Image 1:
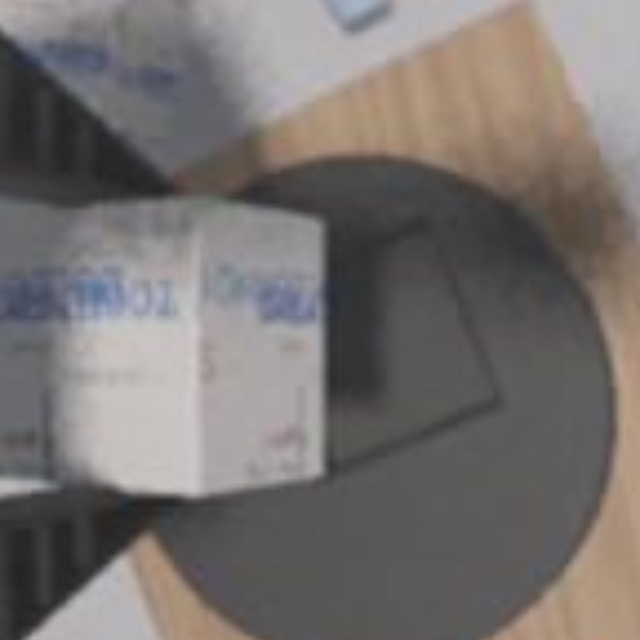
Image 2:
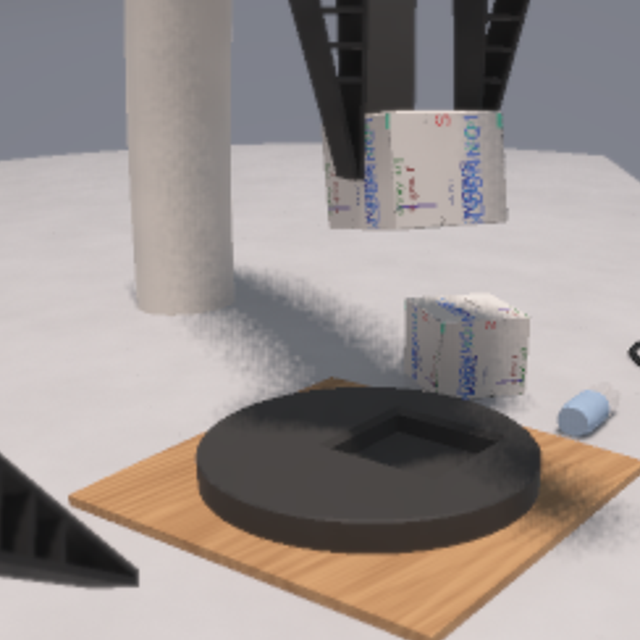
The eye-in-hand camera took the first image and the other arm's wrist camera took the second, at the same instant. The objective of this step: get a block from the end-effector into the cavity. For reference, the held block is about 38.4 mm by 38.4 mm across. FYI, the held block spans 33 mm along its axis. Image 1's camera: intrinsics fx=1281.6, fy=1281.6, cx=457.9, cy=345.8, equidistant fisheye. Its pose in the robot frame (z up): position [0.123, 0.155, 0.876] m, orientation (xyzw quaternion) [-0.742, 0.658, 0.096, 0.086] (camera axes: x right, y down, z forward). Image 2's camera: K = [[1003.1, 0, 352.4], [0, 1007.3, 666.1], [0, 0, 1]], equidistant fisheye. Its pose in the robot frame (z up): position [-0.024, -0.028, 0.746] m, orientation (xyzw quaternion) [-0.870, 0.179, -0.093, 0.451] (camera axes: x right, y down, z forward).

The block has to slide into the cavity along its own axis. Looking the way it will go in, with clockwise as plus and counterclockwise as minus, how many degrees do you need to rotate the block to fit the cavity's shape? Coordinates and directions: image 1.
-23°
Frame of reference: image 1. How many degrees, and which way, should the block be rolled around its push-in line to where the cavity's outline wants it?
23° counterclockwise.
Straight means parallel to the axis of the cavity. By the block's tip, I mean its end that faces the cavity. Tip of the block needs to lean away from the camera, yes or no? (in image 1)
Yes
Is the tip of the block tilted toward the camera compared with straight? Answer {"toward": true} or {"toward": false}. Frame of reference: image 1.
{"toward": true}
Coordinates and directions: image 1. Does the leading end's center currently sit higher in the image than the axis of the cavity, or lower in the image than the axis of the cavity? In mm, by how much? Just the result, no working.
higher, 0.2 mm
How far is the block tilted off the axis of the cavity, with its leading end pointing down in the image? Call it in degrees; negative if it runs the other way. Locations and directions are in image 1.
0
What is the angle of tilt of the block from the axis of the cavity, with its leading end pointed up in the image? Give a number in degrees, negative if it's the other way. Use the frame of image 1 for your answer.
0
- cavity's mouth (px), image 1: (370, 348)
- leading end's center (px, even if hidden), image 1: (217, 346)
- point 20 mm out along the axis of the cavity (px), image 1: (337, 348)
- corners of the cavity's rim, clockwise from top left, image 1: (255, 298), (420, 220), (494, 400), (323, 472)
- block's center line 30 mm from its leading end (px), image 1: (97, 346)
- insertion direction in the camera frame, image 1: [0.26, 0.00, 0.97]
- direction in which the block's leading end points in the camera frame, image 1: [0.39, 0.00, 0.92]
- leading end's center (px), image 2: (416, 224)
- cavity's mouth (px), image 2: (414, 439)
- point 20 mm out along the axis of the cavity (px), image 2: (416, 381)
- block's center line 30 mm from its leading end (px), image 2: (410, 126)
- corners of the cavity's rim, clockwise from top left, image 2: (326, 444), (398, 409), (499, 436), (433, 475)
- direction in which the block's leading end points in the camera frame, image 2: [0.07, 0.88, 0.47]
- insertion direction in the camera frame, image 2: [0.00, 0.82, 0.58]
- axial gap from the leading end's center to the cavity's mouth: 69.7 mm
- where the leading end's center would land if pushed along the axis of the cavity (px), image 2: (411, 437)
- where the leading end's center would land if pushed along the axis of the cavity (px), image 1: (361, 347)
